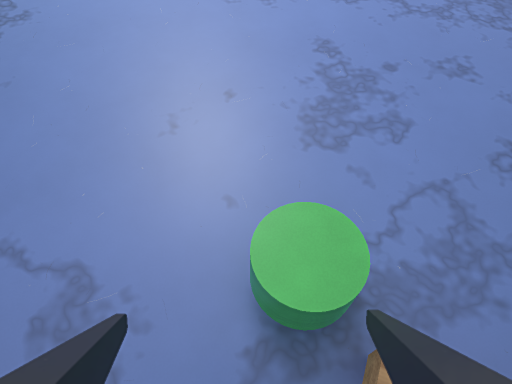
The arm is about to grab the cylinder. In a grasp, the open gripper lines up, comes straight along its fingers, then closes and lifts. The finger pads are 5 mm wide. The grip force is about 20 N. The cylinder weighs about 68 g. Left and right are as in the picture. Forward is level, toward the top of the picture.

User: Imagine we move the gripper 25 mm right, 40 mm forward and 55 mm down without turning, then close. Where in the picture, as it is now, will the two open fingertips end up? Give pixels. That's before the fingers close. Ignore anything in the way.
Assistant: (226, 269) and (373, 267)

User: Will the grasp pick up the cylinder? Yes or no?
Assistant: Yes
